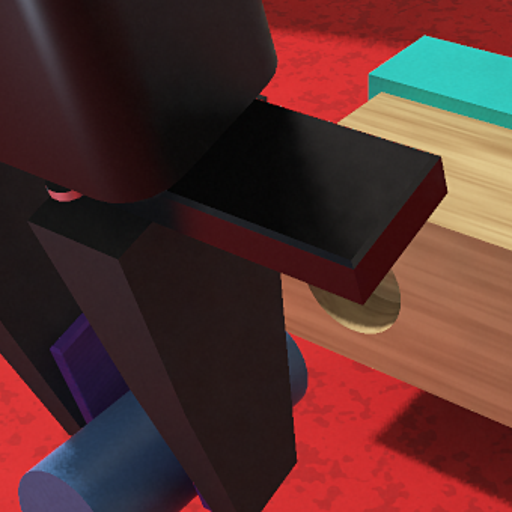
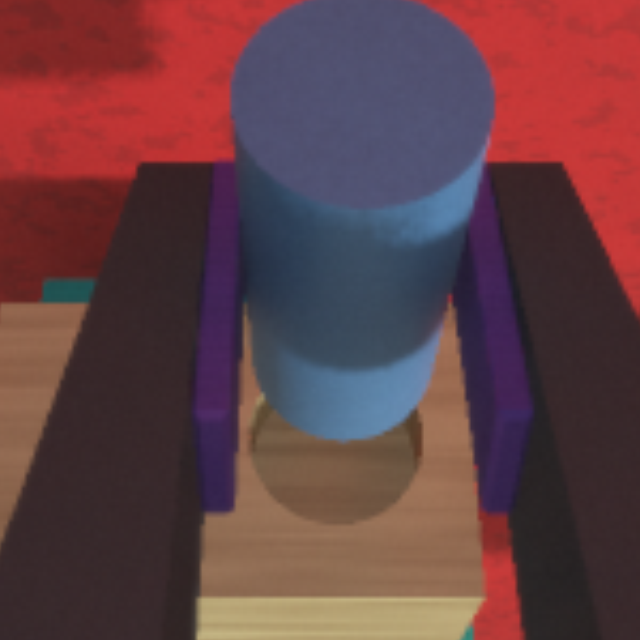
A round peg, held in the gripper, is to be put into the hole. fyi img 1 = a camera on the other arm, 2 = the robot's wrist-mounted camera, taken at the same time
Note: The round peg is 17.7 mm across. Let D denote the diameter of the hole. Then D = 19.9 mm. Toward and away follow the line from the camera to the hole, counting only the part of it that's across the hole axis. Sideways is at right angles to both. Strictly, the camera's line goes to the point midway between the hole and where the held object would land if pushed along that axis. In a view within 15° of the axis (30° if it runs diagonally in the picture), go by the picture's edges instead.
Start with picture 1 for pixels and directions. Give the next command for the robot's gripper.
It's lined up and straight, so push it straight in.
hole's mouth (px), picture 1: x=350, y=281
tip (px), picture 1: x=262, y=357
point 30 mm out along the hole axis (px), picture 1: x=240, y=375
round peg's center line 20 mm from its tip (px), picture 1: x=179, y=428
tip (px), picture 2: x=342, y=350
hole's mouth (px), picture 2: x=335, y=435
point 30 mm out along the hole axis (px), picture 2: x=344, y=327
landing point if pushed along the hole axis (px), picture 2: x=335, y=435
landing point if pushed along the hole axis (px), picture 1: x=350, y=281
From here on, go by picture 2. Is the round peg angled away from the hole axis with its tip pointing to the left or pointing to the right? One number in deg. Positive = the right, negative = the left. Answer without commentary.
0
